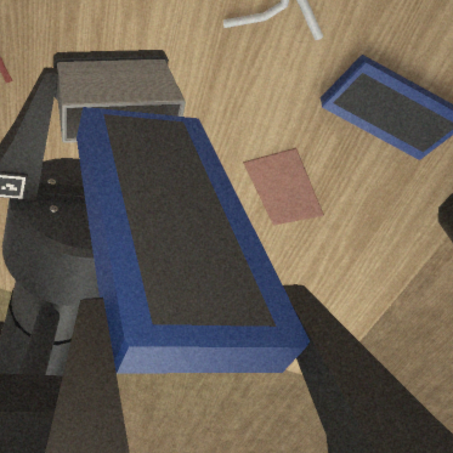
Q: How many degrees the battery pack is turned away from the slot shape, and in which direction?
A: 9° clockwise
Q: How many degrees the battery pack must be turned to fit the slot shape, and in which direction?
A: 9° counterclockwise
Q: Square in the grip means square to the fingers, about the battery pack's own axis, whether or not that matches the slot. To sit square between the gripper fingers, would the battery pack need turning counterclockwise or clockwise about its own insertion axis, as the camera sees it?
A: Counterclockwise
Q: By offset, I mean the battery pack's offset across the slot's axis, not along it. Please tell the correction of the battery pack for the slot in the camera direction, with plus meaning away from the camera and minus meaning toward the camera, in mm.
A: +4 mm
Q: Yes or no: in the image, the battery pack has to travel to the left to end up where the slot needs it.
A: Yes
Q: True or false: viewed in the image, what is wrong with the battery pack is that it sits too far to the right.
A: True
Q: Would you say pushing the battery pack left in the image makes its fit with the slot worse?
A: No
